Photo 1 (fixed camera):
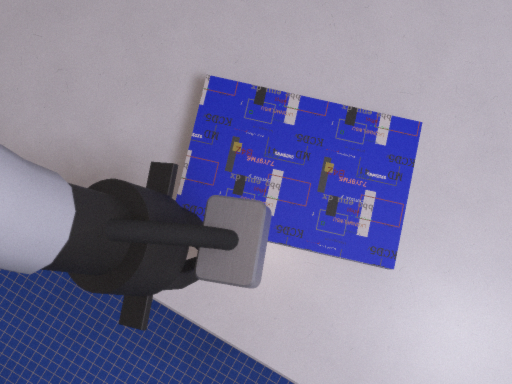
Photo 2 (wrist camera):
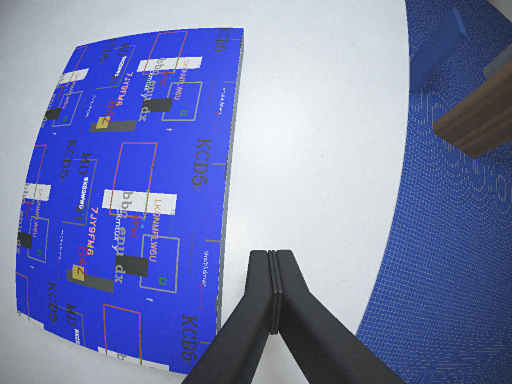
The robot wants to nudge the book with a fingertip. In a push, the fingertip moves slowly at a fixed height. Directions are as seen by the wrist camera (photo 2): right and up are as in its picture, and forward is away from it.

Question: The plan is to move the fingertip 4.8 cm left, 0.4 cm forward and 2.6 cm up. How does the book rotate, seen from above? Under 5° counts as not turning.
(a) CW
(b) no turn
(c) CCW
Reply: b

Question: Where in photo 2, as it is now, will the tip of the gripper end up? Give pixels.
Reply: (171, 213)

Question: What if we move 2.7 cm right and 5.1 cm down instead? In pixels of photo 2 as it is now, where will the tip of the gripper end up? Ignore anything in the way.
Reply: (317, 353)

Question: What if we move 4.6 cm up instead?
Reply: (270, 171)
